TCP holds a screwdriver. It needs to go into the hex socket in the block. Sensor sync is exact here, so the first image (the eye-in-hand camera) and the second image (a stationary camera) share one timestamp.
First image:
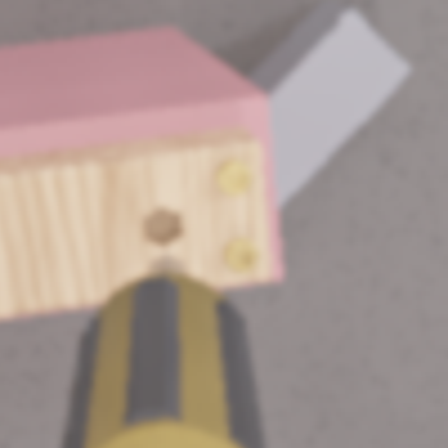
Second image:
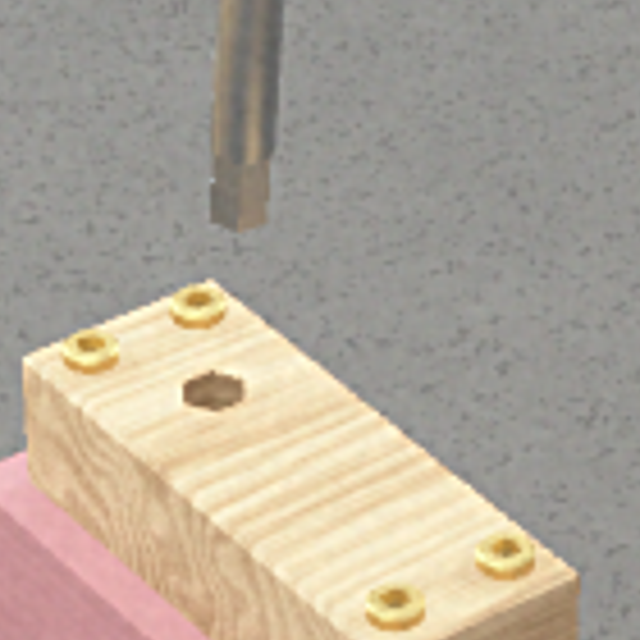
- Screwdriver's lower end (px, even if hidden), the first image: (166, 272)
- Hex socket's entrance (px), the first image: (163, 227)
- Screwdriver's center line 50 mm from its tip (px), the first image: (166, 363)
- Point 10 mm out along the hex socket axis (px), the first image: (171, 239)
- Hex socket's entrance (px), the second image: (214, 391)
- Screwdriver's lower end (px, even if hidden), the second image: (238, 214)
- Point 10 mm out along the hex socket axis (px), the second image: (211, 315)
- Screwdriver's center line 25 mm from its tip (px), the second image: (248, 32)
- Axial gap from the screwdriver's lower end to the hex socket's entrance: 24.0 mm
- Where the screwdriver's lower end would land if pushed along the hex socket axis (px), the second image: (244, 398)
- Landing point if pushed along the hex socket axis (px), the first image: (146, 239)
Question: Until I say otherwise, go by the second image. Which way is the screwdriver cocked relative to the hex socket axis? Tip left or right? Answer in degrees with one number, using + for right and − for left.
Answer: -4
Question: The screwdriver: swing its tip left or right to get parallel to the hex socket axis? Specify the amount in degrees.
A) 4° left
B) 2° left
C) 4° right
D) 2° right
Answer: C
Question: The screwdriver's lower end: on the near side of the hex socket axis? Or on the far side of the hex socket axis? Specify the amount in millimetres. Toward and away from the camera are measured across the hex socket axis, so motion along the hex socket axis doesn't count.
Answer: Near side, 1.6 mm
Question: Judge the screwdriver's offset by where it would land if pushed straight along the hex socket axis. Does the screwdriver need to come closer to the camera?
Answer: No.
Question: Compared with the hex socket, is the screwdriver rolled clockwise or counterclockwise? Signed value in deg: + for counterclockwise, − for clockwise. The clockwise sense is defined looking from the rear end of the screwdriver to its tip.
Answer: -6
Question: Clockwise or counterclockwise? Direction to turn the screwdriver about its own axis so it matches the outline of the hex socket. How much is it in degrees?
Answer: Counterclockwise, 6°
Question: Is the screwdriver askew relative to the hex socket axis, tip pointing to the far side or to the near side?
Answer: Far side
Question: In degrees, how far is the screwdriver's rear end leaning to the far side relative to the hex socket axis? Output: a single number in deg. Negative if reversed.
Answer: -7
